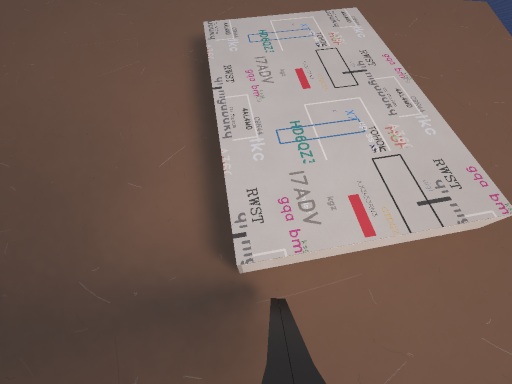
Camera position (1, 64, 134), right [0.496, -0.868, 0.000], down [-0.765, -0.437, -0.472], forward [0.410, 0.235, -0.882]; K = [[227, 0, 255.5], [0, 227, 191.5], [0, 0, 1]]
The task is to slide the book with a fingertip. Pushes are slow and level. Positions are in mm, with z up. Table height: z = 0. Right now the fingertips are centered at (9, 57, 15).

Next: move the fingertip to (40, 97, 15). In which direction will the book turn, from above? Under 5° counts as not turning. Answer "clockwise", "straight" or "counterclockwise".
clockwise

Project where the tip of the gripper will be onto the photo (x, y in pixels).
(238, 211)

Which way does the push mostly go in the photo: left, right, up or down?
up
